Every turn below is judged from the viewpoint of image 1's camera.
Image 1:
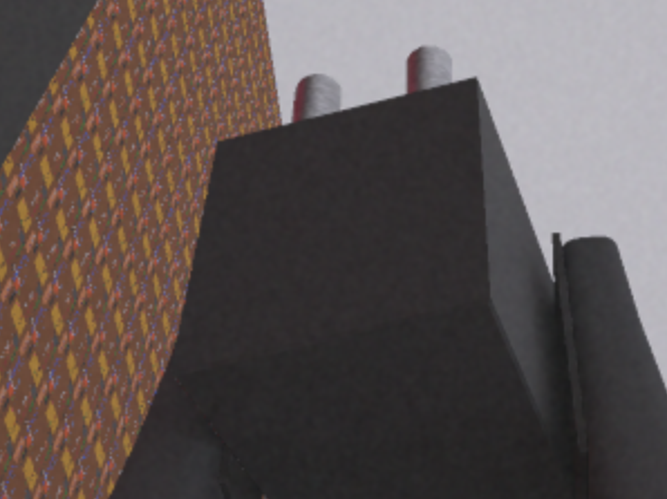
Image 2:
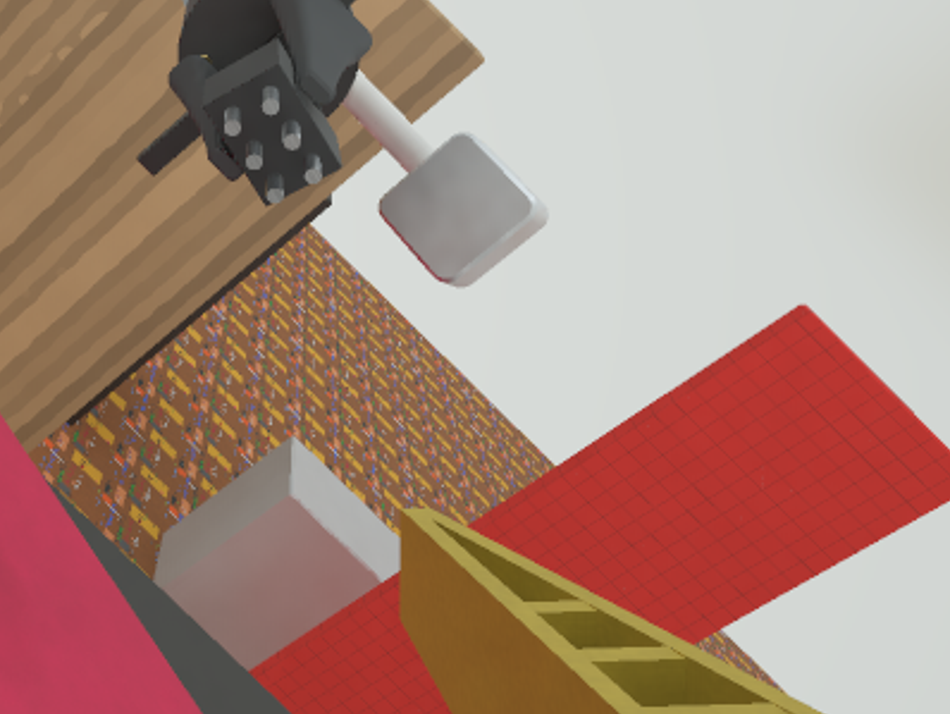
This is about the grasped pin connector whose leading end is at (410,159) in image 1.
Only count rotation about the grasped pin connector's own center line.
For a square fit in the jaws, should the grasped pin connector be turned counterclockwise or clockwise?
Clockwise

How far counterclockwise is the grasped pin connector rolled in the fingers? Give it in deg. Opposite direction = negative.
12

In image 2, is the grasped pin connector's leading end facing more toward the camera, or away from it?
Toward
